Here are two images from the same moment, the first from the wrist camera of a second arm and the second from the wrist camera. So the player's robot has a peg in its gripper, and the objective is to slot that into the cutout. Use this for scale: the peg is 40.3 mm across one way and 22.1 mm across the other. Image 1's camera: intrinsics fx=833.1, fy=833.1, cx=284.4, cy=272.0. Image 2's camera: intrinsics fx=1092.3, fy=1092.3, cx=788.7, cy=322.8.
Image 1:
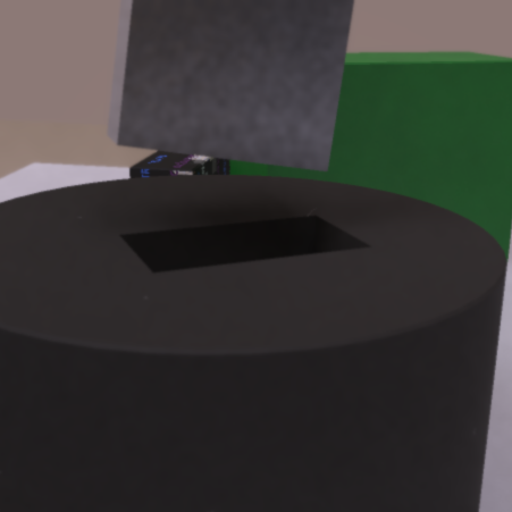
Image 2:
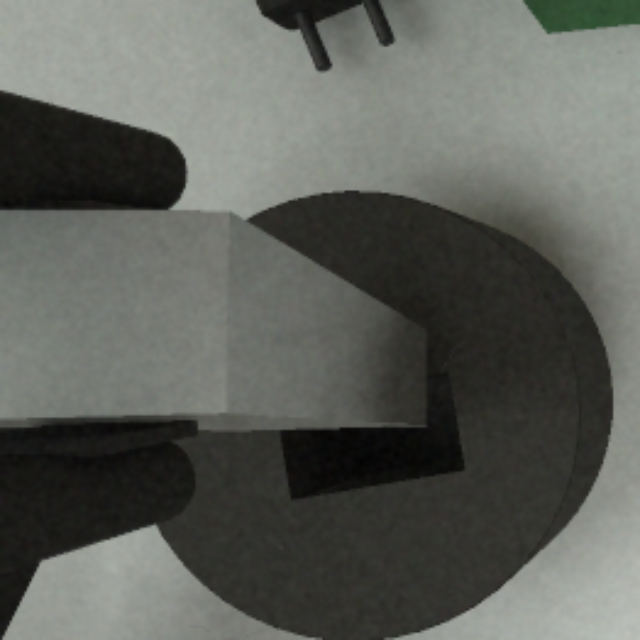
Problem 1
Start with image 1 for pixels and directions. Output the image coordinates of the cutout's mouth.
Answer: (244, 240)
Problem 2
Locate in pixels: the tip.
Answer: (214, 152)
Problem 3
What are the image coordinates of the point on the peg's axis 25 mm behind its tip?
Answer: (231, 23)
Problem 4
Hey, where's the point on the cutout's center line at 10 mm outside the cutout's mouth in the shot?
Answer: (244, 189)
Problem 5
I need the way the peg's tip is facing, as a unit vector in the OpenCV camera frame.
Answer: [-0.15, 0.97, 0.20]
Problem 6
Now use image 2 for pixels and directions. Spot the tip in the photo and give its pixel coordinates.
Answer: (333, 379)
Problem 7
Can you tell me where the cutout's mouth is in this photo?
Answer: (370, 436)
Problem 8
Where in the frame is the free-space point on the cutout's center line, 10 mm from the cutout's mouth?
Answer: (354, 440)
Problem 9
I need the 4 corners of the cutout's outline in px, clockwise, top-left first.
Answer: (274, 401), (448, 372), (465, 470), (291, 500)
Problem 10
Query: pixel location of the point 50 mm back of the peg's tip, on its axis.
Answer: (267, 365)
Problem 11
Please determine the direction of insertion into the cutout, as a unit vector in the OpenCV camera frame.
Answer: [-0.01, 0.01, 1.00]
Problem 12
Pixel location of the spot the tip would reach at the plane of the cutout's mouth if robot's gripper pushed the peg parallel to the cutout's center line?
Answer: (357, 377)
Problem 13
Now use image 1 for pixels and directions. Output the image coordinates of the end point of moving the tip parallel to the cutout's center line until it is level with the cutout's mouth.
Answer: (214, 221)
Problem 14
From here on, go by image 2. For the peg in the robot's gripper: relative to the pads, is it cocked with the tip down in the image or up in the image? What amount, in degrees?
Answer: down, 6°
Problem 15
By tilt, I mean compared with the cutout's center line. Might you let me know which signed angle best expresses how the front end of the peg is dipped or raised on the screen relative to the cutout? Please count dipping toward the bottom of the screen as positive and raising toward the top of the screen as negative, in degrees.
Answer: +4°
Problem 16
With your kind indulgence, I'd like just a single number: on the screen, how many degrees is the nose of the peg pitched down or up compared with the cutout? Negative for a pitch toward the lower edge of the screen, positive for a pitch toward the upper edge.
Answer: -4°
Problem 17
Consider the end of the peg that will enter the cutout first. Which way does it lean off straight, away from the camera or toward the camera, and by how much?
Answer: Away from the camera, 10°
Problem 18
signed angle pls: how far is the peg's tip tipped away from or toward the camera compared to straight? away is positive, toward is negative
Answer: +10°
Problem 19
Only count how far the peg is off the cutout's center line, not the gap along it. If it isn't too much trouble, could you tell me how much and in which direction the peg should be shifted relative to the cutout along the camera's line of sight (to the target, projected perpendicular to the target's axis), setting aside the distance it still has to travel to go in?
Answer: 0.6 mm toward the camera
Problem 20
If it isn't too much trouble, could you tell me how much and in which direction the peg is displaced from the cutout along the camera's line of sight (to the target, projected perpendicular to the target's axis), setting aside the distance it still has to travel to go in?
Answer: 0.6 mm away from the camera
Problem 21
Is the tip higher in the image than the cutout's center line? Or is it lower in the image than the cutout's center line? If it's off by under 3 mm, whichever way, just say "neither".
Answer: higher
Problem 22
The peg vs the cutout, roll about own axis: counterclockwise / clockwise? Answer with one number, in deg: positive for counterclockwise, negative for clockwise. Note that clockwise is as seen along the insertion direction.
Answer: -8
